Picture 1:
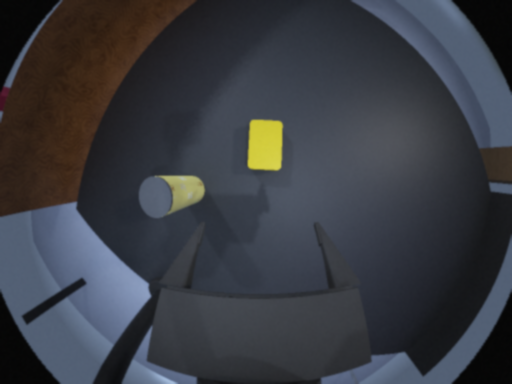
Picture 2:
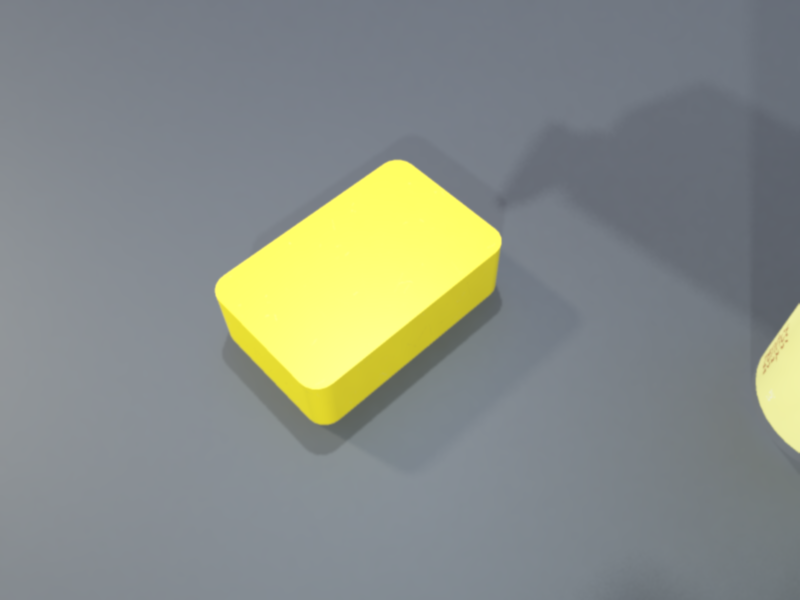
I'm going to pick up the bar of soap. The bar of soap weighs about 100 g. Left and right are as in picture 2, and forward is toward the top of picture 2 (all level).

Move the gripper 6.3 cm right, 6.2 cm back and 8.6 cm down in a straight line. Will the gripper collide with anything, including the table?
Yes
